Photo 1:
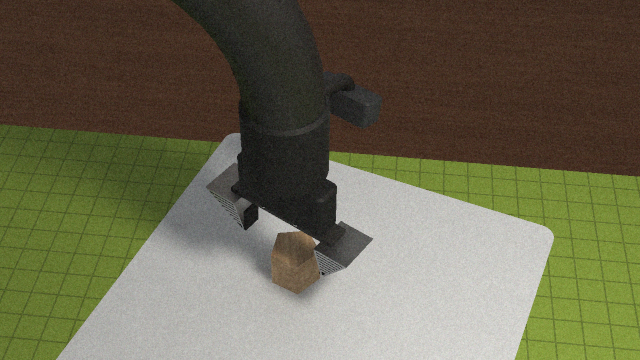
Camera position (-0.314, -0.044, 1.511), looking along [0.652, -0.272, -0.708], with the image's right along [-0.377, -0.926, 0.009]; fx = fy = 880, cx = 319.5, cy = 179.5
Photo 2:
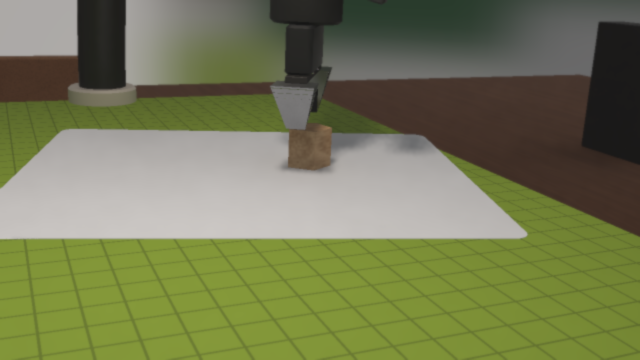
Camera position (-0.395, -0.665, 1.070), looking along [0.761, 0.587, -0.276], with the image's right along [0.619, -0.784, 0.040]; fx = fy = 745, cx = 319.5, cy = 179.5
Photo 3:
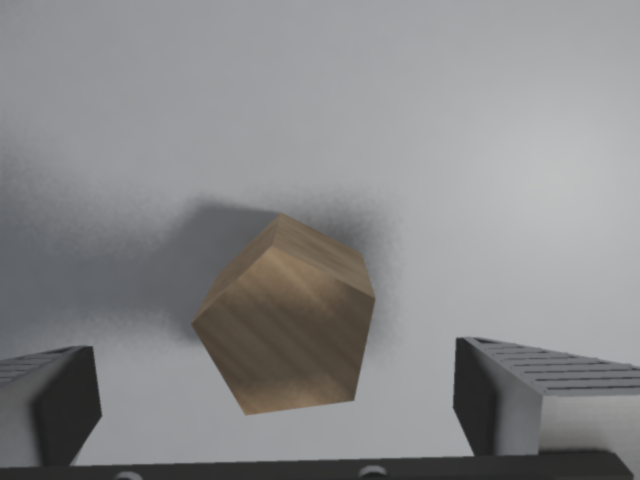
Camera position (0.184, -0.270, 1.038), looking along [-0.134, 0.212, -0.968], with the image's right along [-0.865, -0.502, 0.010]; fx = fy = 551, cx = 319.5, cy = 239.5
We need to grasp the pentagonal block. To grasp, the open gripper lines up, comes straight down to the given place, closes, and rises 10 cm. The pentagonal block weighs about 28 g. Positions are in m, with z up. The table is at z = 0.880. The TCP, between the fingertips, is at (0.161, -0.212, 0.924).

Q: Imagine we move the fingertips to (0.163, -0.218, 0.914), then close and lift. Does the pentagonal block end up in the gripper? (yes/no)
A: yes
